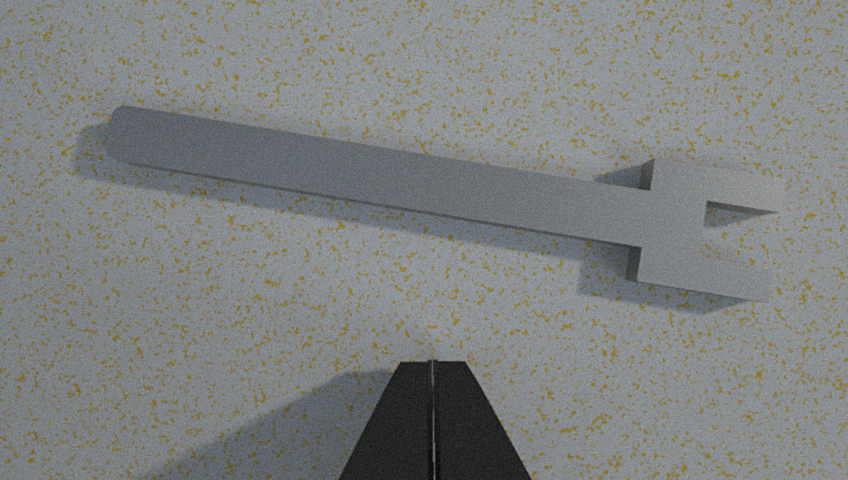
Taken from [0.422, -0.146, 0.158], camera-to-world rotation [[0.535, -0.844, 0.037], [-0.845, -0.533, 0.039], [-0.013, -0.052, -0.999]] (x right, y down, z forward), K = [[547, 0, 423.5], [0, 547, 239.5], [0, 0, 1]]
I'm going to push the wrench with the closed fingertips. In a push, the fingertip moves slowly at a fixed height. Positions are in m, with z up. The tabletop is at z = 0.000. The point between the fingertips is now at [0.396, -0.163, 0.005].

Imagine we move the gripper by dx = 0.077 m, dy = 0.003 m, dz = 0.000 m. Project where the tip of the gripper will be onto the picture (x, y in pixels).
[571, 138]

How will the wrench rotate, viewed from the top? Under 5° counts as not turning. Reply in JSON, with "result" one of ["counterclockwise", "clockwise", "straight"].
{"result": "counterclockwise"}
